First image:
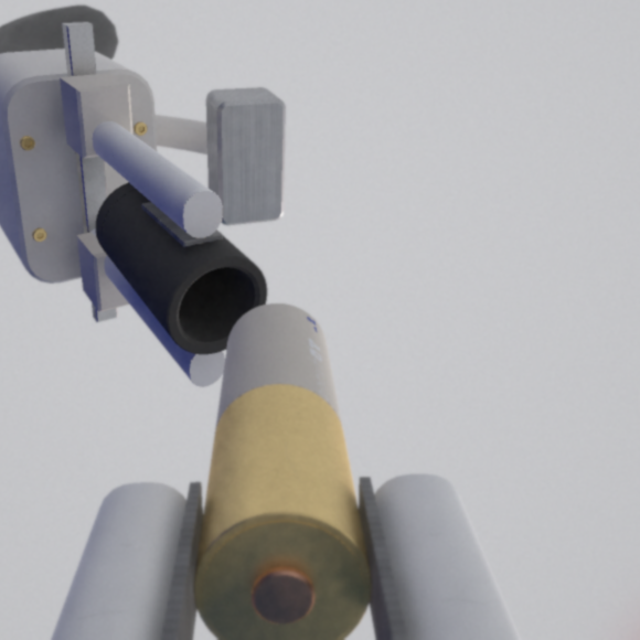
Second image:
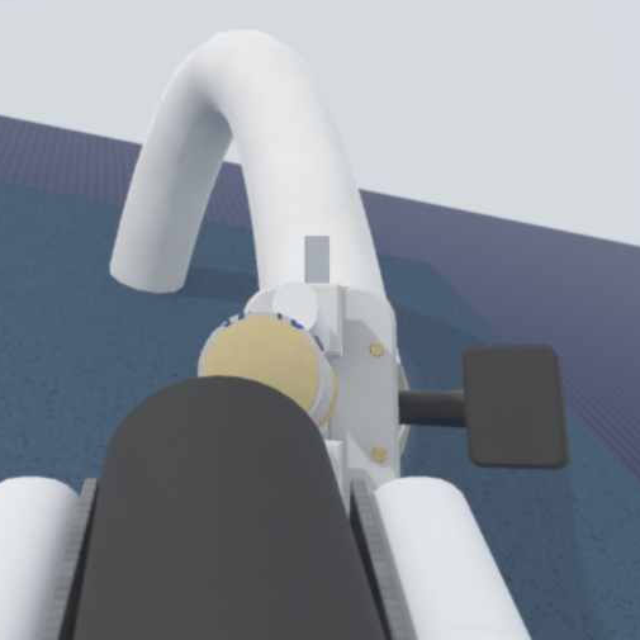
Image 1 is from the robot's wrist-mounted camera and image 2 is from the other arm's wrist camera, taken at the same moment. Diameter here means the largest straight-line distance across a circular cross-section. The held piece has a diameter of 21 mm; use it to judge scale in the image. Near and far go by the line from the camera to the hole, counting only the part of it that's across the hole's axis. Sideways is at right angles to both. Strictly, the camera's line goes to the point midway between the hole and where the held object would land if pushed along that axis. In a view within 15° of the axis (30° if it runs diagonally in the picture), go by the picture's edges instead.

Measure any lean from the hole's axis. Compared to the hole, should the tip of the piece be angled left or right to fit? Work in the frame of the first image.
Left.
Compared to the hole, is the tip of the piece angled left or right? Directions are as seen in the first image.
Right.
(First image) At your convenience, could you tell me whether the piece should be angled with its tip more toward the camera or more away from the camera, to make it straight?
Toward
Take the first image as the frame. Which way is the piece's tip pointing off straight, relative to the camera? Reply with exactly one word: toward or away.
away
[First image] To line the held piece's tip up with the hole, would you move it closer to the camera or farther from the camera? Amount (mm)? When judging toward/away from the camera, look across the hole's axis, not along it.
farther, 8.2 mm
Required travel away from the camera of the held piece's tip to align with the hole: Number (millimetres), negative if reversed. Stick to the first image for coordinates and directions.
8.2
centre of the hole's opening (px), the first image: (219, 307)
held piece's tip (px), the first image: (276, 349)
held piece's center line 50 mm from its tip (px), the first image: (280, 490)
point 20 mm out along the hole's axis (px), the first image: (258, 348)
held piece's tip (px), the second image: (260, 374)
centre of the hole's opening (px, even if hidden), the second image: (216, 478)
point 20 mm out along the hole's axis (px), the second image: (211, 399)
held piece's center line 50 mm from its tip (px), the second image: (287, 386)
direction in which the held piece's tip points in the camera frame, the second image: [-0.16, -0.28, -0.95]
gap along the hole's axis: 32.5 mm
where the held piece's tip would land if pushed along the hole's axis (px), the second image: (283, 495)
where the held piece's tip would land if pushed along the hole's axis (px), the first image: (210, 280)
